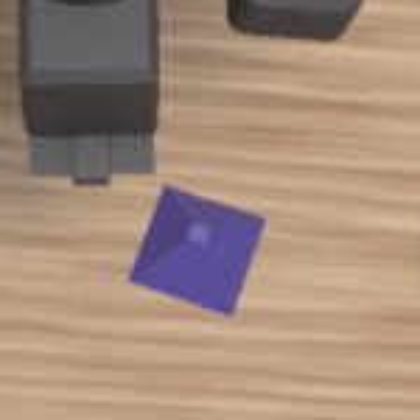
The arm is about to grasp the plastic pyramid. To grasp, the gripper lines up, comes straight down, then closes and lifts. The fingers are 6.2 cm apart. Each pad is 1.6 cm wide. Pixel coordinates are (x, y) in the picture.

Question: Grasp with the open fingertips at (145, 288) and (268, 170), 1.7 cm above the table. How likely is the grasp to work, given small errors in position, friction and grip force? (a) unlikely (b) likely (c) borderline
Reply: a
